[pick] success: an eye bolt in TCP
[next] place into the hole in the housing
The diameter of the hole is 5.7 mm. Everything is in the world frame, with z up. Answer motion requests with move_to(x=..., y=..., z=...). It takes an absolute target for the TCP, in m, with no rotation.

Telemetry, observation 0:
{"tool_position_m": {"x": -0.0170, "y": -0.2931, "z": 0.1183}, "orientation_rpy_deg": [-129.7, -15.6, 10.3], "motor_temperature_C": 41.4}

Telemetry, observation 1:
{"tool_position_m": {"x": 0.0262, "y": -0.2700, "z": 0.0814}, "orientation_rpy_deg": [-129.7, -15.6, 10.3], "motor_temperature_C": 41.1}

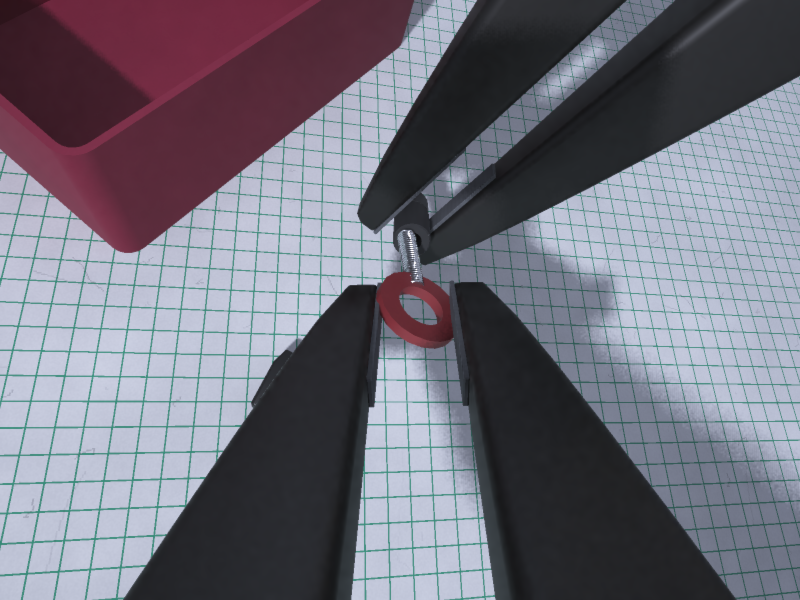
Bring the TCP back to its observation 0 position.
move_to(x=-0.0170, y=-0.2931, z=0.1183)

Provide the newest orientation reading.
[-129.7, -15.6, 10.3]

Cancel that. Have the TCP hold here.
move_to(x=0.0262, y=-0.2700, z=0.0814)
